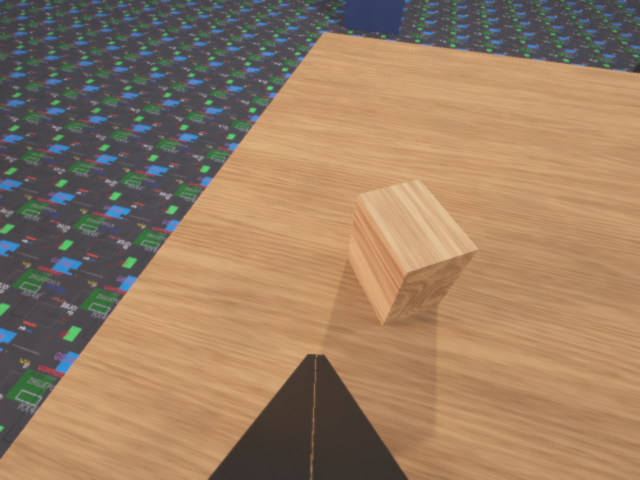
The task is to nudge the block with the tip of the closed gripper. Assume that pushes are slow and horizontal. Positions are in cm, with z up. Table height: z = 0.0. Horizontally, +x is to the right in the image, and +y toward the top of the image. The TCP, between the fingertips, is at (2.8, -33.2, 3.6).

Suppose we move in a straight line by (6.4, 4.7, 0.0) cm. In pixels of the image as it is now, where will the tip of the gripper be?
(433, 273)

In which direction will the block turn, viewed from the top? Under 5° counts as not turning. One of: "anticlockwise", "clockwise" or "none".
anticlockwise

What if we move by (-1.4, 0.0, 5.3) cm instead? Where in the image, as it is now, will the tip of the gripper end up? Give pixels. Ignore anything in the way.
(274, 310)

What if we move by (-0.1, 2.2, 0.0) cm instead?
(314, 315)
